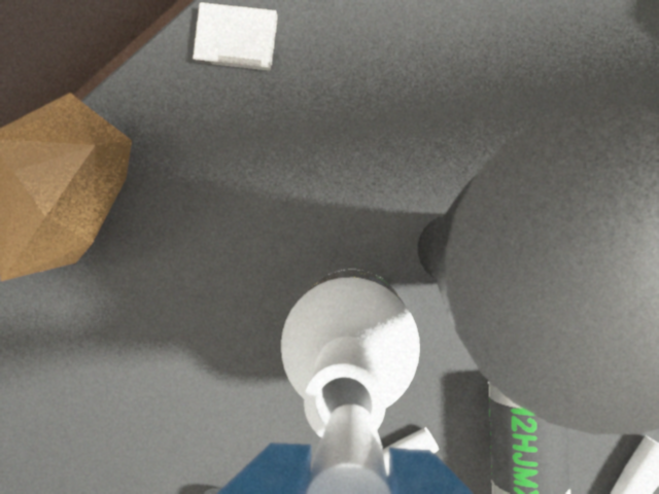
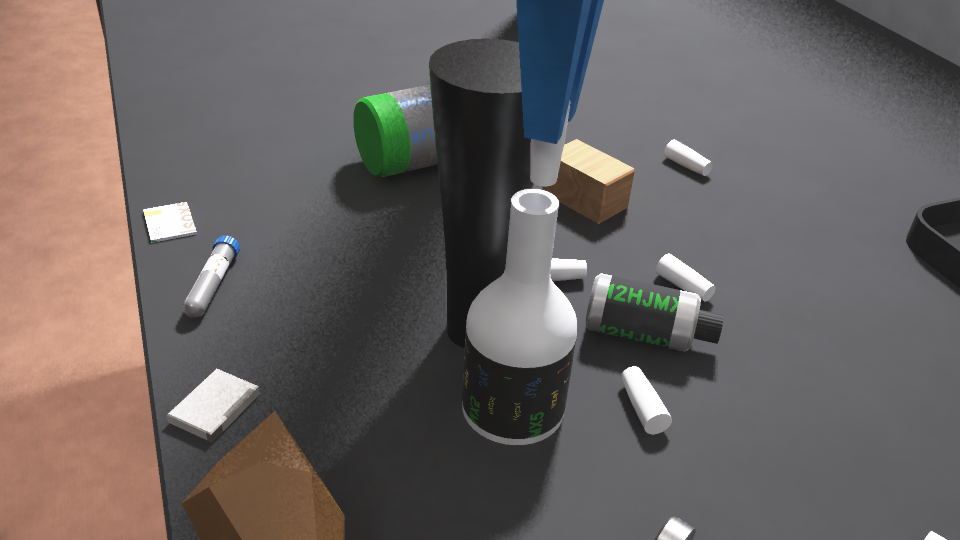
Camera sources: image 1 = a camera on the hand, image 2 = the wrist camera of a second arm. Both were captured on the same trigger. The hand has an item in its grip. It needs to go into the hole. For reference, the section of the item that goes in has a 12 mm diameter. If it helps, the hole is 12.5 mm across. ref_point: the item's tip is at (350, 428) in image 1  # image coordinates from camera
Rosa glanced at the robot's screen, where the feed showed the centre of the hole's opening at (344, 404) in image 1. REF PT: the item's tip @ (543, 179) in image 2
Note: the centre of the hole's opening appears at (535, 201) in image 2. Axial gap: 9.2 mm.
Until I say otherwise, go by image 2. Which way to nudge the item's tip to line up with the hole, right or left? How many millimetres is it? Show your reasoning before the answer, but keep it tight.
Tip at (543, 179), hole at (535, 201)
Gap along the axis ≈ 9.2 mm
Pushed straight in, it lands at (541, 200)
Its miss has a component of 5.7 px right
Scale that way ≈ 2.69 px/mm
Offset = 5.7 / 2.69 = 2.1 mm
=> left, 2.1 mm
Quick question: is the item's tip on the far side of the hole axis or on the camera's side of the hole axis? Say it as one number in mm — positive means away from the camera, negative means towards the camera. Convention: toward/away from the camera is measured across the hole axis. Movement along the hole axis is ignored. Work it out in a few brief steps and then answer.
Image 2: tip at (543, 179), hole at (535, 201)
Image 1: tip at (350, 428), hole at (344, 404)
Let g be the gap along the axis, d the offset away from image 2's camera, and s the offset to the right in image 2
s ≈ 2.1 mm
In image 2 it looks 8.4 mm out along the axis: 0.84 g + 0.54 d = 8.4
In image 1 it looks 1.6 mm across the axis (right is positive): 0.96 d + 0.3 s = 1.6
Solving: g = 9.4 mm, d = 1.0 mm
=> 1.0
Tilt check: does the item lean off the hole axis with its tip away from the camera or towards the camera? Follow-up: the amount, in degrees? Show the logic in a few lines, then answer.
Tip at (543, 179)
10 mm back along its center line: (546, 155)
If it were straight, that would be at (546, 155)
The difference has a component of 0.2 px away from the camera
At about 1.38 px/mm, that's 0.2 / 1.38 = 0.1 mm
Its back end leans asin(0.1 / 10) = 1° that way, so its tip points towards the camera
=> towards, 1 degree
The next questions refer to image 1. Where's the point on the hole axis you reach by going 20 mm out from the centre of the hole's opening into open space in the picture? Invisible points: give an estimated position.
(341, 439)
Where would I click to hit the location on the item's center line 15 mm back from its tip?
(349, 459)
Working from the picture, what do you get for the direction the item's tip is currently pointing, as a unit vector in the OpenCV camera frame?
[0.05, -0.02, 1.00]
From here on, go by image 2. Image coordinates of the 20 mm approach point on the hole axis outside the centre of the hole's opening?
(540, 154)
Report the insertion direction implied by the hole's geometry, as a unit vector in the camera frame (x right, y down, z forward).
[-0.05, 0.79, 0.61]
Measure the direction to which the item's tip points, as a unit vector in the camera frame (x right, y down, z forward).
[-0.05, 0.80, 0.60]
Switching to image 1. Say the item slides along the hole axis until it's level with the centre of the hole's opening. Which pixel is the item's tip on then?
(351, 413)
